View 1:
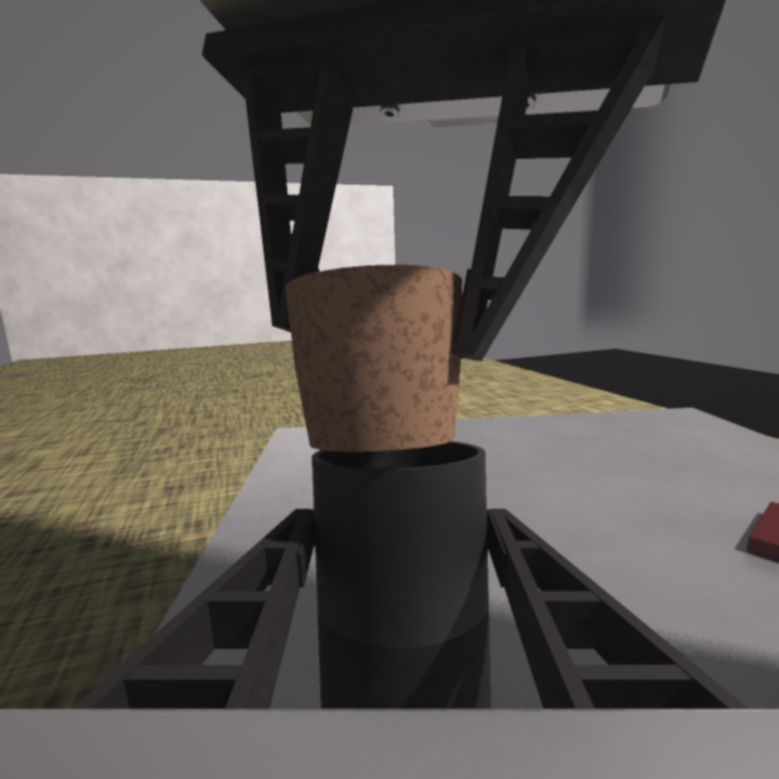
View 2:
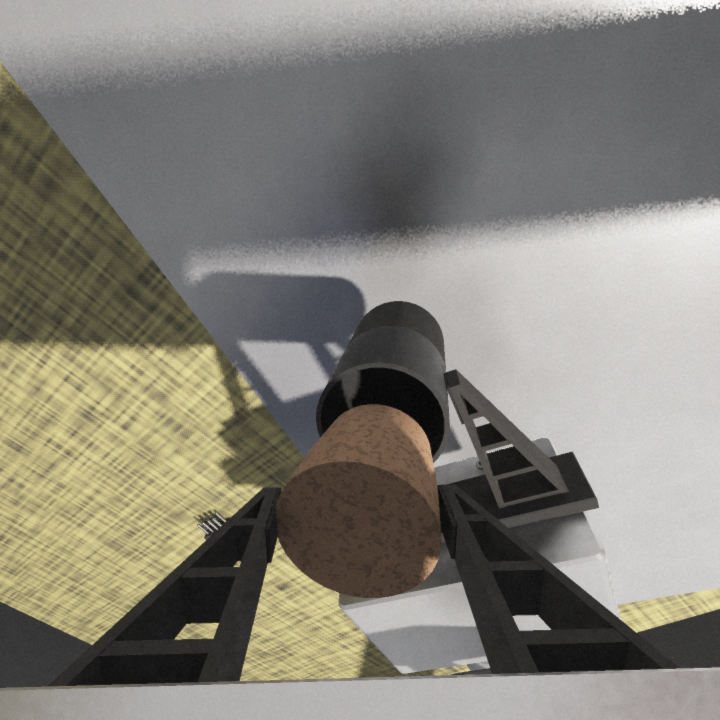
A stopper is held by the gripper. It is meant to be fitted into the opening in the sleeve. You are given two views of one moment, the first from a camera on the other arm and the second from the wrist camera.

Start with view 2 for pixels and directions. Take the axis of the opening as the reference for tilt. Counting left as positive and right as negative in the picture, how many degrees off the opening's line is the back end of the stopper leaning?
2°
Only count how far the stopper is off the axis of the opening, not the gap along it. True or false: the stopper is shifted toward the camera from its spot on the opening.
False
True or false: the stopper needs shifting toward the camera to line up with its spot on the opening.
True
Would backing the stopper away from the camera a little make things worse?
Yes
